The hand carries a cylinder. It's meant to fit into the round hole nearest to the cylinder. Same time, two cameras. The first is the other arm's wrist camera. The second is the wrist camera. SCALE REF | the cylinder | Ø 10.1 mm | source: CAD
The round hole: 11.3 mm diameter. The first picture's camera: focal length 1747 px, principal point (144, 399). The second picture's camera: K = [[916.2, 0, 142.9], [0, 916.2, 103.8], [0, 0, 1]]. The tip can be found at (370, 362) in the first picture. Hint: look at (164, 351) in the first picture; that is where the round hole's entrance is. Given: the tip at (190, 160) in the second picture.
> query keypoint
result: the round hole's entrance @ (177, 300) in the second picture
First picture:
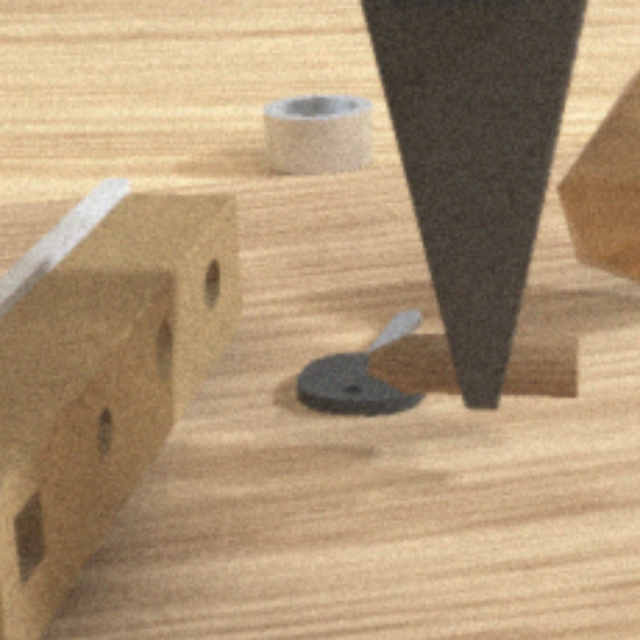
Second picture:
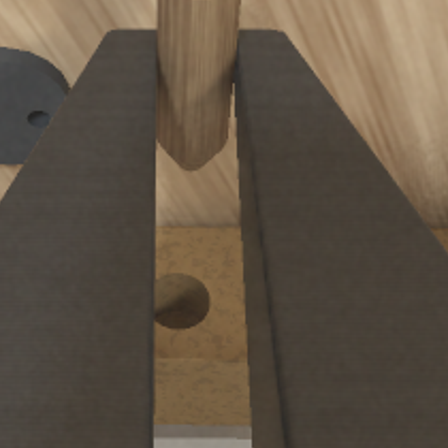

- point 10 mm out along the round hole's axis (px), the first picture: (219, 353)
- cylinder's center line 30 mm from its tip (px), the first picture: (550, 366)
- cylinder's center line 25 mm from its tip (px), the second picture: (197, 32)
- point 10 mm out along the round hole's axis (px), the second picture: (179, 267)
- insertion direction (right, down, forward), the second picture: [0.01, 0.70, 0.72]
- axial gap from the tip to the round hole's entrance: 37 mm
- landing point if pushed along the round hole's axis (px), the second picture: (184, 299)
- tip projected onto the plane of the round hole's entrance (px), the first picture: (162, 355)

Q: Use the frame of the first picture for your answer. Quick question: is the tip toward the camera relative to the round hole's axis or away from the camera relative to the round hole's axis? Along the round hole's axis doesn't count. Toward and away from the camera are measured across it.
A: toward
